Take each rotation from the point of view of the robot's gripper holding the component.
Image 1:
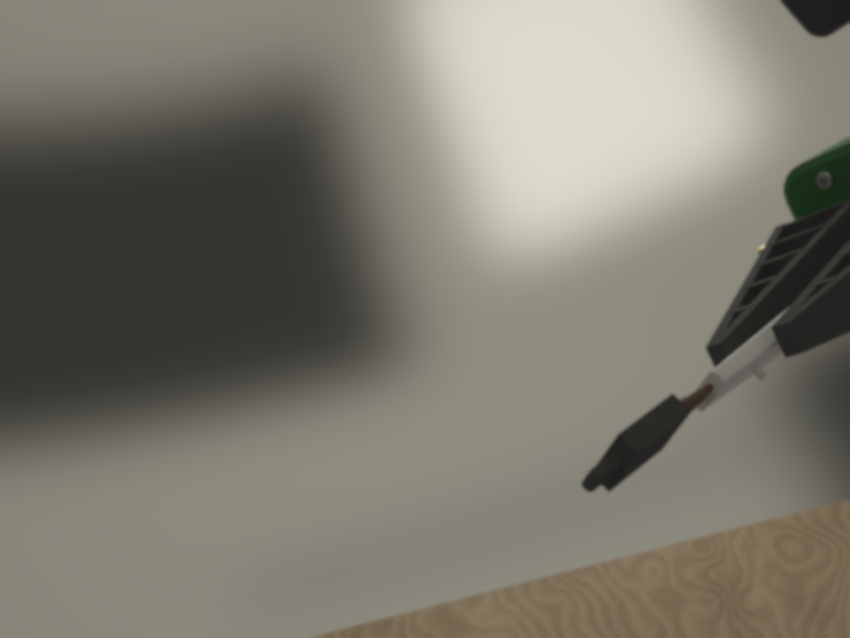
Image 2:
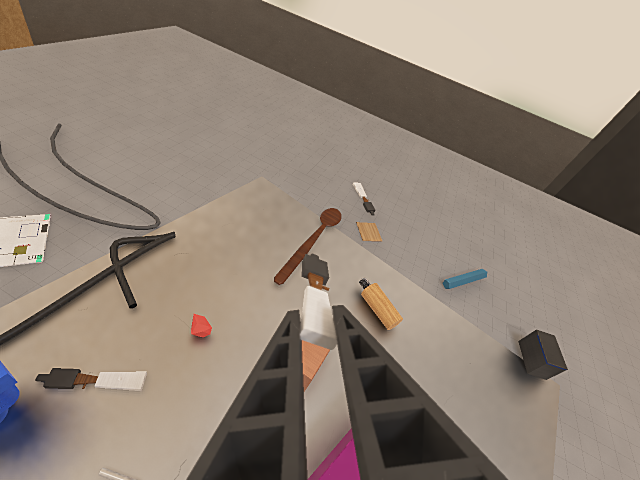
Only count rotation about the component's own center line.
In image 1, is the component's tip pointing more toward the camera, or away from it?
toward

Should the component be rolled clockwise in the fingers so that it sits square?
no
